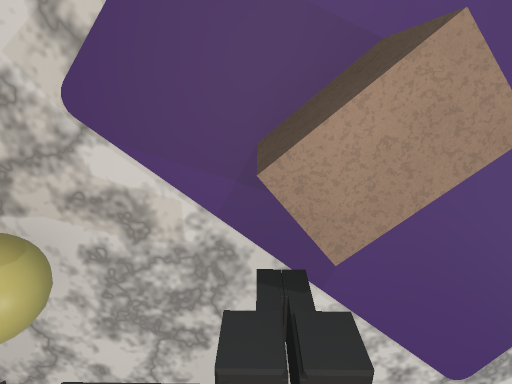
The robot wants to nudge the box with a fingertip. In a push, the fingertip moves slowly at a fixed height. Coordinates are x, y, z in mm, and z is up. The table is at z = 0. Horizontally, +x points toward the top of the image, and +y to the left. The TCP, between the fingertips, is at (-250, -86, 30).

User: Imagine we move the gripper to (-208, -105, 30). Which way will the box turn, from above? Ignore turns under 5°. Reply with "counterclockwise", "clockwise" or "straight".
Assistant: straight

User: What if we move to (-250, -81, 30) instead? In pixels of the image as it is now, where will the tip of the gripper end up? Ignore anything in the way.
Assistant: (268, 290)

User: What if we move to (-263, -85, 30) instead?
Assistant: (276, 314)
